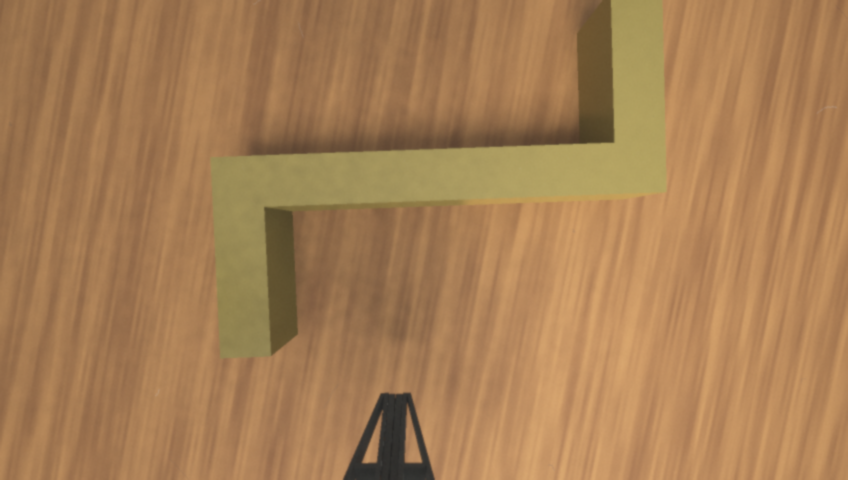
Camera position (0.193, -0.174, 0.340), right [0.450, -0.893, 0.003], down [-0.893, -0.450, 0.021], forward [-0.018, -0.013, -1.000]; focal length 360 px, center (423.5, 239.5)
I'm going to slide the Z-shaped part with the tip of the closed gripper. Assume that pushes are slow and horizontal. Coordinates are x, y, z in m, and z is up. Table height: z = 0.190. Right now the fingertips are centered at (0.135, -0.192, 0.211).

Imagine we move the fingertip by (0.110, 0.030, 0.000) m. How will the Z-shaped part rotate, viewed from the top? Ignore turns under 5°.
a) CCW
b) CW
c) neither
c

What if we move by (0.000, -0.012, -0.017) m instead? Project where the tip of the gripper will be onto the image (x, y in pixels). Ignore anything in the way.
(424, 391)

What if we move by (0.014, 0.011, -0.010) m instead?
(389, 340)

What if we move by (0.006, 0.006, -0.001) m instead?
(389, 373)

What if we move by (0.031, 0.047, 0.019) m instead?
(300, 269)

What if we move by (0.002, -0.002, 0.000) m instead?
(403, 393)

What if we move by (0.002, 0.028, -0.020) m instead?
(340, 342)
